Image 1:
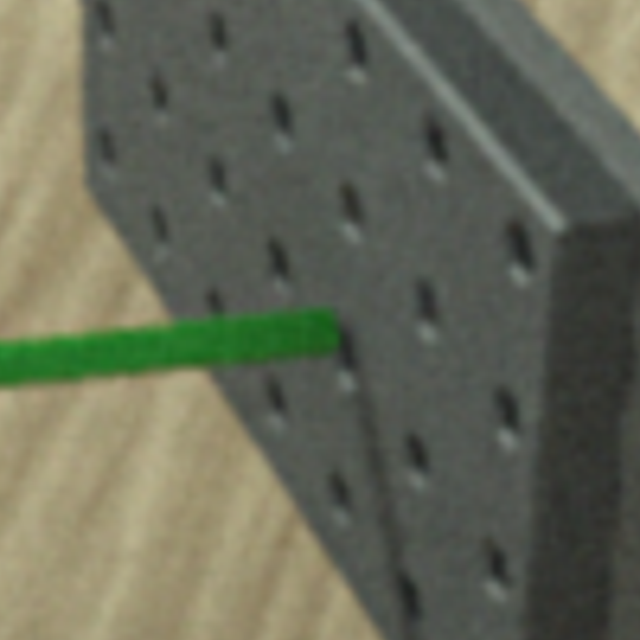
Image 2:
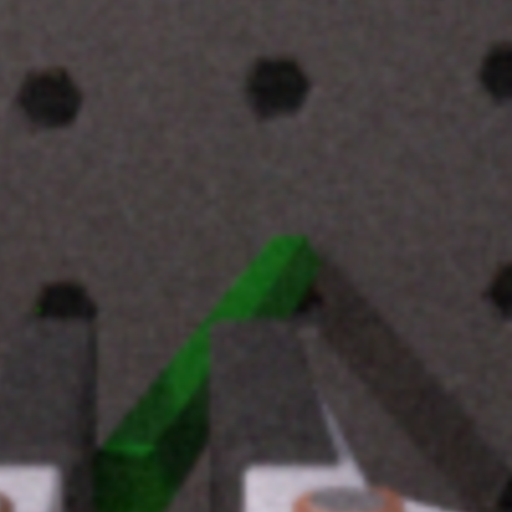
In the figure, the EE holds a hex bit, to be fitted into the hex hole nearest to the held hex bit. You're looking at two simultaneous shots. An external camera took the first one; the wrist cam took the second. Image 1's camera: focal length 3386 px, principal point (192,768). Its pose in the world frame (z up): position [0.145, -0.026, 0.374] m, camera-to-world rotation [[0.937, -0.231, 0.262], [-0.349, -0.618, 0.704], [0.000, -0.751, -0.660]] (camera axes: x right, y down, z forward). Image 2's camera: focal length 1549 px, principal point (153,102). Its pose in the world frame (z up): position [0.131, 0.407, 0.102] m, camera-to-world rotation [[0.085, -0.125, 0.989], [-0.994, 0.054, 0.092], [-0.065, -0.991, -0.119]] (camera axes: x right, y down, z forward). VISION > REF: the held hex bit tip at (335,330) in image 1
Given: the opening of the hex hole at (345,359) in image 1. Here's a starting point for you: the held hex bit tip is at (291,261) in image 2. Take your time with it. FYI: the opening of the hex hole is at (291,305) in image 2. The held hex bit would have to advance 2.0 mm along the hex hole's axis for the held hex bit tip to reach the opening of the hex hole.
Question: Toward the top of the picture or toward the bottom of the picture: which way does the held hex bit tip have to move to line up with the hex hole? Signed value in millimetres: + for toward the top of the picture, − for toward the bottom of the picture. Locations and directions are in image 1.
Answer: -5
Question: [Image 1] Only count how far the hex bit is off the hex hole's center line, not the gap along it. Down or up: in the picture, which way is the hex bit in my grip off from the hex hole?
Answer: up
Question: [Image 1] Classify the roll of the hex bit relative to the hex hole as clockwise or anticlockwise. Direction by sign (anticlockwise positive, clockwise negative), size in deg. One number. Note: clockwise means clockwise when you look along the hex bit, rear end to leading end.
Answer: -3.7
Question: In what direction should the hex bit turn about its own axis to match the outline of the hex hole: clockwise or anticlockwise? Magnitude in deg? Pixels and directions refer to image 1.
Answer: Anticlockwise, 3.7°
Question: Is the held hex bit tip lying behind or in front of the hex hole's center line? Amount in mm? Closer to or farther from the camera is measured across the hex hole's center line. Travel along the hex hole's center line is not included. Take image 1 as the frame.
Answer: In front, 4 mm
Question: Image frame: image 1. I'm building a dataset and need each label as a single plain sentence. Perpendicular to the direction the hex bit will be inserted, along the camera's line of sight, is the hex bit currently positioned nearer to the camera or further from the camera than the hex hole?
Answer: It is positioned nearer to the camera.
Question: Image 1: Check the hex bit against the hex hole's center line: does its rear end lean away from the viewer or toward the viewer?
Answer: Away
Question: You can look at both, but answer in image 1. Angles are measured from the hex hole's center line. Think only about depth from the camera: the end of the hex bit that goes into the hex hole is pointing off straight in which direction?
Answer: Toward the camera
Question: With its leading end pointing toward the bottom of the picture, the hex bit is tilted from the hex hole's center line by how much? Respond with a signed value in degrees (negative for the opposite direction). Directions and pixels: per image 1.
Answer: +6.0
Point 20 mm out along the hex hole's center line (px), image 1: (234,383)
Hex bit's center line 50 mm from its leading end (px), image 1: (40,361)
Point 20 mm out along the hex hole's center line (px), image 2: (292,346)
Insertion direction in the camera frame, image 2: [0.09, -0.12, 0.99]
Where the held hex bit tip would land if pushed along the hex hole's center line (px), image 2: (291,258)
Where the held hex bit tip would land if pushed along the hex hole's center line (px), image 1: (346,328)
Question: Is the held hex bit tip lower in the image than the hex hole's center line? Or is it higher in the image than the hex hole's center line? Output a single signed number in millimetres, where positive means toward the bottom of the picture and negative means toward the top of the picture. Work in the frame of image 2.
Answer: -6
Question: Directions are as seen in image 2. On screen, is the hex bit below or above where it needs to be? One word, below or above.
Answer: above
